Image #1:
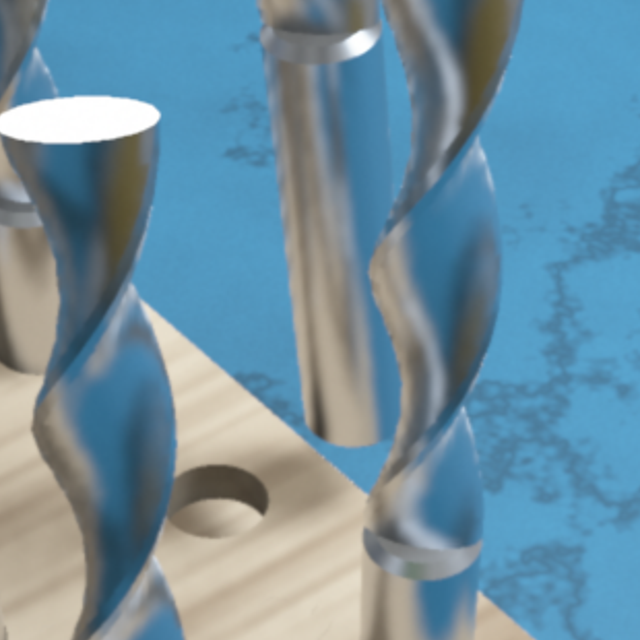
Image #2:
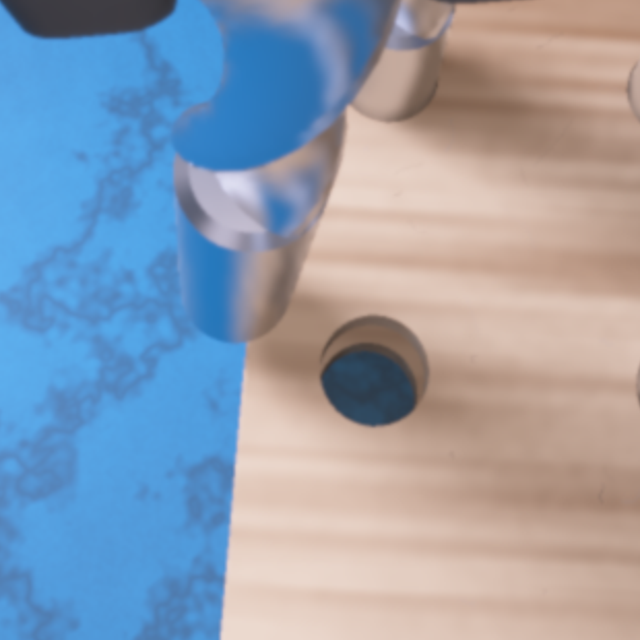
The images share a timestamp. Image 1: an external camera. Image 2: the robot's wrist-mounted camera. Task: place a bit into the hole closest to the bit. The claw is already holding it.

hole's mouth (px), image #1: [215, 500]
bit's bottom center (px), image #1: [358, 419]
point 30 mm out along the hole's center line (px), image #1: [207, 305]
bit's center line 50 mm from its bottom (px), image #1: [323, 56]
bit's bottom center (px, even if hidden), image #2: [236, 288]
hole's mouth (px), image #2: [374, 370]
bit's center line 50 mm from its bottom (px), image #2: [251, 182]
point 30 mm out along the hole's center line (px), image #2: [391, 314]
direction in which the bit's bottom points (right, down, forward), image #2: [-0.11, 0.36, 0.93]
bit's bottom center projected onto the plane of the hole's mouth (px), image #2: [238, 305]
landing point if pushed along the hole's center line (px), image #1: [357, 472]

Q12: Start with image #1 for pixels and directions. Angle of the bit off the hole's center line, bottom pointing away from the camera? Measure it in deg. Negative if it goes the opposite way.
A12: 0

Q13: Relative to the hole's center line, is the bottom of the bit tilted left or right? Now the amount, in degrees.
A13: right, 5°

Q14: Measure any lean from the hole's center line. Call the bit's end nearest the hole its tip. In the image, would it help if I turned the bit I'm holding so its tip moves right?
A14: No

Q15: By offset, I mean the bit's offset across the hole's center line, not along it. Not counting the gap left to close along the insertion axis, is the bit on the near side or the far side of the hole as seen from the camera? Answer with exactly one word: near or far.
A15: far

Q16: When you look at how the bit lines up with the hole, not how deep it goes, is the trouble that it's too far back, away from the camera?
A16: Yes

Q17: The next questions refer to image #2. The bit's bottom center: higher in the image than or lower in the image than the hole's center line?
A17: higher

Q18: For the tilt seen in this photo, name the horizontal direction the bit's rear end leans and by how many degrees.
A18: Right, 4°
